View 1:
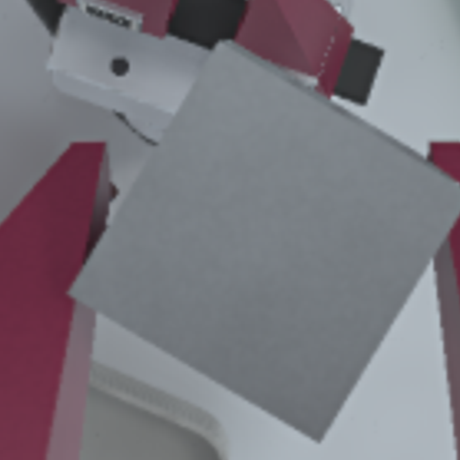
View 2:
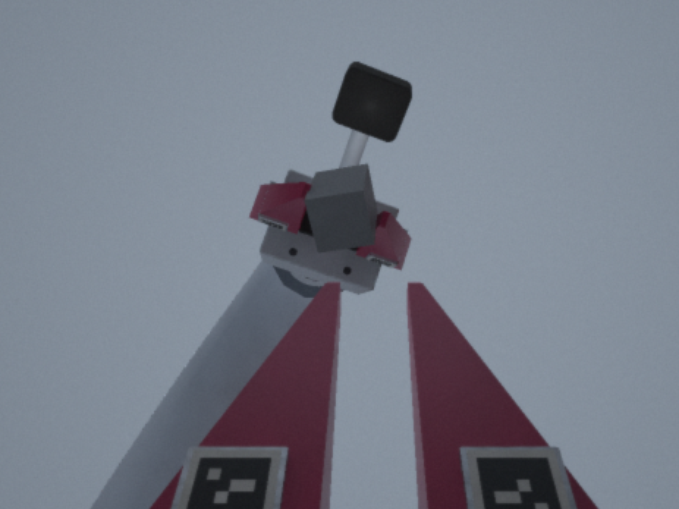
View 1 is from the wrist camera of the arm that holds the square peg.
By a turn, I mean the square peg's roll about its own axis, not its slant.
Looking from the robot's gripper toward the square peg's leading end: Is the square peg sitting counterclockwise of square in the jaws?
No
